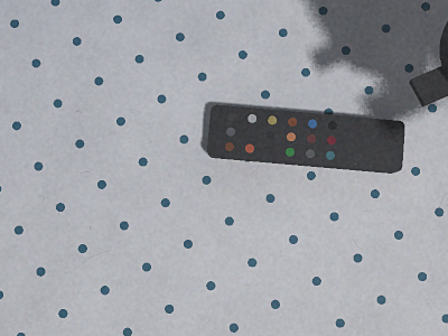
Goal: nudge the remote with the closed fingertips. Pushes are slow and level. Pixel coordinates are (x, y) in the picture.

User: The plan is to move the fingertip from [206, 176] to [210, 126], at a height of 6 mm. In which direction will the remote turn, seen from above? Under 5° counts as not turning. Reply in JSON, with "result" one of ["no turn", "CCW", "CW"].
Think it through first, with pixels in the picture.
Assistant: In the picture, it goes mostly up.
The center of mass is at [305, 139].
The push's line passes left of the center of mass.
Pushing up, left of the center of mass, turns it clockwise.
Answer: {"result": "CW"}
